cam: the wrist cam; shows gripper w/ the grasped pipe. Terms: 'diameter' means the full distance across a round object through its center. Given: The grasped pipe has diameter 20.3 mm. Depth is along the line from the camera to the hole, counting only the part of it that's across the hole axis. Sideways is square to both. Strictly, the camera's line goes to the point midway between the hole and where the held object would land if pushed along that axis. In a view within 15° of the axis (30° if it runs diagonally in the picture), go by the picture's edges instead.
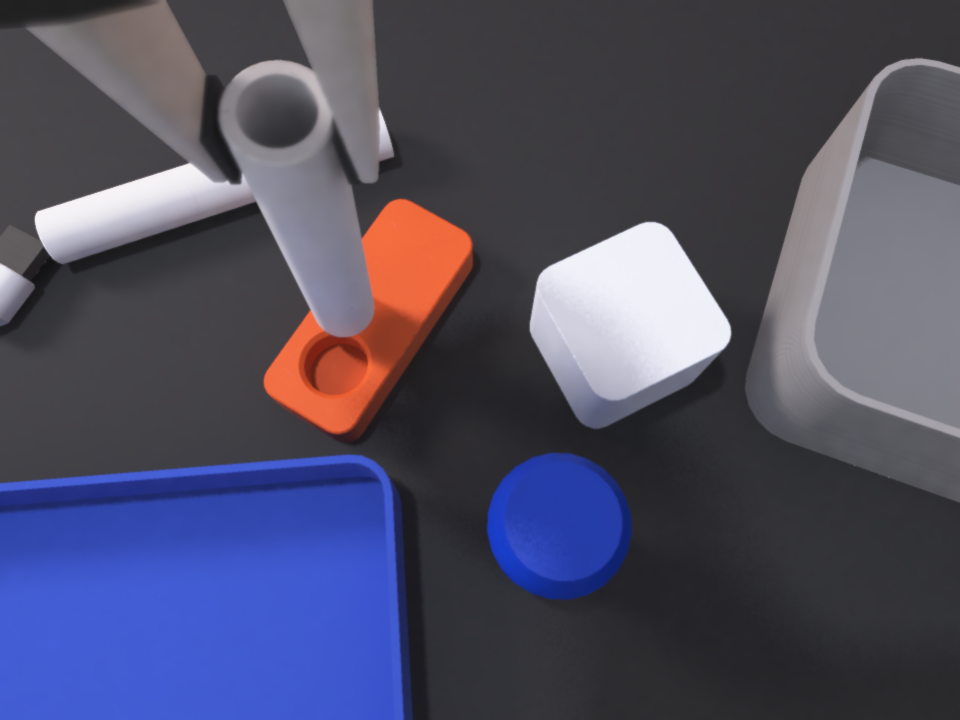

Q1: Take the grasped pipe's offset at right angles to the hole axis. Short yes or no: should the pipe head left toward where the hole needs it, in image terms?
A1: Yes

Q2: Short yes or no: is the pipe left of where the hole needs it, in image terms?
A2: No

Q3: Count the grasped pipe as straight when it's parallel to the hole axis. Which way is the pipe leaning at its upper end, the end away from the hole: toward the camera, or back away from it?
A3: Toward the camera

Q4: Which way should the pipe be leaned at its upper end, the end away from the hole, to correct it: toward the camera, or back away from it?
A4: Back away from it

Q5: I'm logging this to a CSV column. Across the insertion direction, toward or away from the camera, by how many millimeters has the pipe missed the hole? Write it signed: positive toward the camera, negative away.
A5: -13
